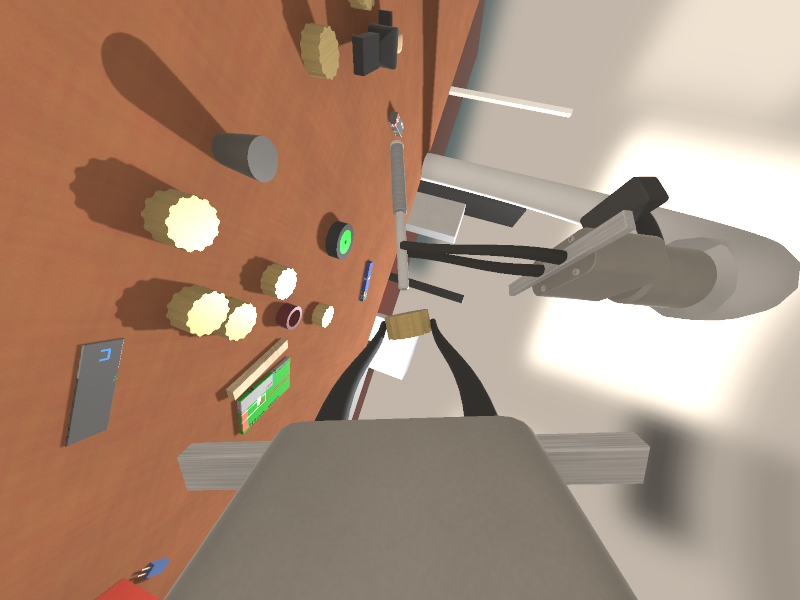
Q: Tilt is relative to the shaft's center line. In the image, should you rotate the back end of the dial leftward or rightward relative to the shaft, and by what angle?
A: Leftward, 8°
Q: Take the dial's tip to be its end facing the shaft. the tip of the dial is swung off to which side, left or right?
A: left
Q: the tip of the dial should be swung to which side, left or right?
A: right
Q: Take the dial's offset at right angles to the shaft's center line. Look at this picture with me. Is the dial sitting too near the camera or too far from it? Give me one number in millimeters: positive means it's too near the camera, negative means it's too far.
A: -9.0 mm
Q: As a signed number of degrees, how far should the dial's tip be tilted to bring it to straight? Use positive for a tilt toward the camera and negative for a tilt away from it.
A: -18°
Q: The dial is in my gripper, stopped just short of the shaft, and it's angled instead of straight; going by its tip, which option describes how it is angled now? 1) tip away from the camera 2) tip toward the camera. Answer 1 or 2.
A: 2
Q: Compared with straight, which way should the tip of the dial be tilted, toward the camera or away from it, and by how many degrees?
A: Away from the camera, 18°
